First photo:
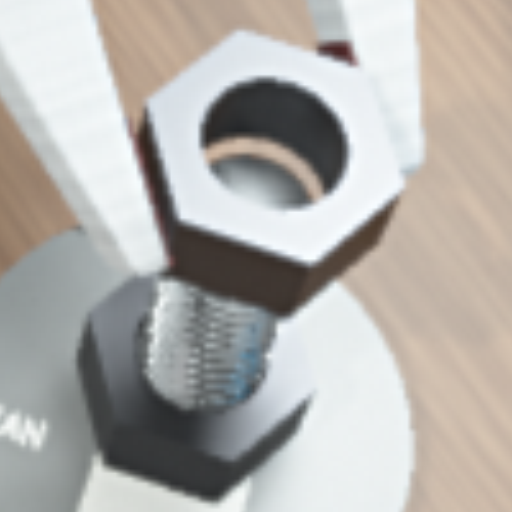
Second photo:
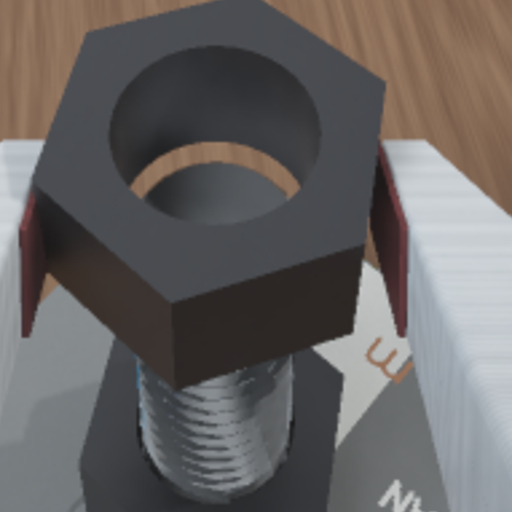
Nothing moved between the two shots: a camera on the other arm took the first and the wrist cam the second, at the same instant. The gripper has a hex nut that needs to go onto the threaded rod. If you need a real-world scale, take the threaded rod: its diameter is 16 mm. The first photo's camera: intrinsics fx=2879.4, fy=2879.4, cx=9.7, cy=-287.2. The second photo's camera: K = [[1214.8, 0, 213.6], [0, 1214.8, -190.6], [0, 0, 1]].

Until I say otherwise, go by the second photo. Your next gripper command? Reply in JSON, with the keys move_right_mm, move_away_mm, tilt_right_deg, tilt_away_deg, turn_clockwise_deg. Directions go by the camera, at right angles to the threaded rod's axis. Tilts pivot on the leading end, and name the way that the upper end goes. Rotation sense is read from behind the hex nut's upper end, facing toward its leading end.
{"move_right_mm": 0.0, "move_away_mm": 0.0, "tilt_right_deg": 0, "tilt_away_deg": 0, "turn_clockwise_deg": 0}
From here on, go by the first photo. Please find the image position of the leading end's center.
[253, 203]
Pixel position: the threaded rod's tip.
[251, 210]
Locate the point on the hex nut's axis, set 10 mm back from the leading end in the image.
[269, 159]
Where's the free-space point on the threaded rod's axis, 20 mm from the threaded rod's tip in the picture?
[282, 121]
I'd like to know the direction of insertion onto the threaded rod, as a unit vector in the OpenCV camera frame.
[-0.10, 0.62, 0.78]
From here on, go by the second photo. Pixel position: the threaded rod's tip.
[215, 234]
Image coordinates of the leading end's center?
[215, 224]
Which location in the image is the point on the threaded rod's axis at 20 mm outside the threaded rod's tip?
[215, 91]
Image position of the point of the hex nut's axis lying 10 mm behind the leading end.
[215, 155]
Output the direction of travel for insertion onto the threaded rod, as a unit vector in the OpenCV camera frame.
[0.00, 0.77, 0.64]
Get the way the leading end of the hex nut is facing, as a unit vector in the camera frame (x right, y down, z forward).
[0.00, 0.77, 0.64]
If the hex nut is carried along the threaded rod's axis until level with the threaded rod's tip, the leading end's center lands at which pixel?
[215, 234]
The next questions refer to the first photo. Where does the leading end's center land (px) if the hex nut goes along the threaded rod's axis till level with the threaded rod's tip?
[251, 210]
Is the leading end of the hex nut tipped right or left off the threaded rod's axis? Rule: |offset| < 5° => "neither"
neither
